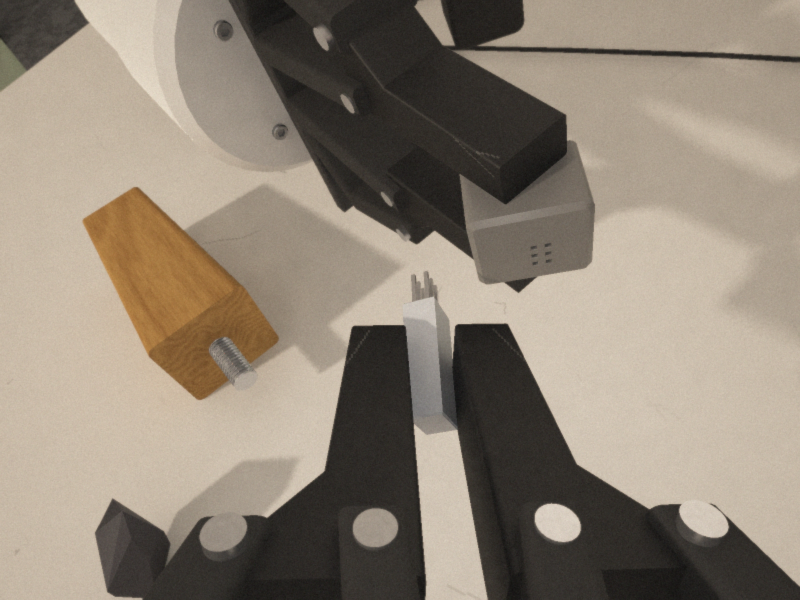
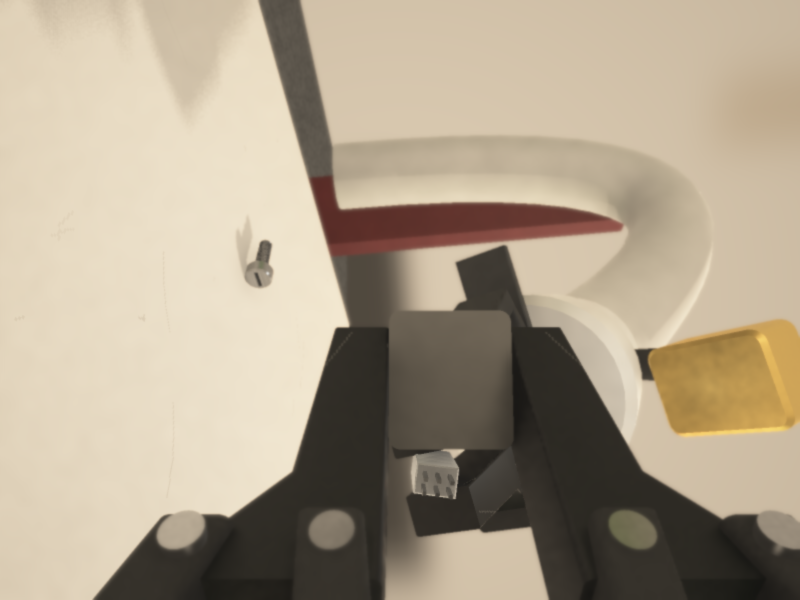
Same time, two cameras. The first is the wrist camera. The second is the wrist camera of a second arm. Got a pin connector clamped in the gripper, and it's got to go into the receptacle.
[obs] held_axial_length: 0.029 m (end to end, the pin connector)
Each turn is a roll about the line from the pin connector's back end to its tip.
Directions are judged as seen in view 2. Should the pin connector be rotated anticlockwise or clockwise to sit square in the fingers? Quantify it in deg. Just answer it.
Anticlockwise, 23.6°

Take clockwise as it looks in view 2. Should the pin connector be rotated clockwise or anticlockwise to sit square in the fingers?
Anticlockwise

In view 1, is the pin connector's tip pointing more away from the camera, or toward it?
Away
